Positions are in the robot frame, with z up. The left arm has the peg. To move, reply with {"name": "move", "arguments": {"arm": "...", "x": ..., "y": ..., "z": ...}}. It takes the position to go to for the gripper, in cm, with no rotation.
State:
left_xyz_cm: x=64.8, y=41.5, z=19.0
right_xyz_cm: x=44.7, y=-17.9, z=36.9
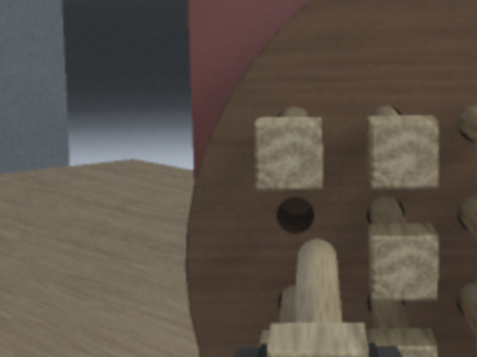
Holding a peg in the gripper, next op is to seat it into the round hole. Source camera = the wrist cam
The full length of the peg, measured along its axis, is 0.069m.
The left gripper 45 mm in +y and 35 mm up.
{"name": "move", "arguments": {"arm": "left", "x": 64.8, "y": 46.0, "z": 22.5}}
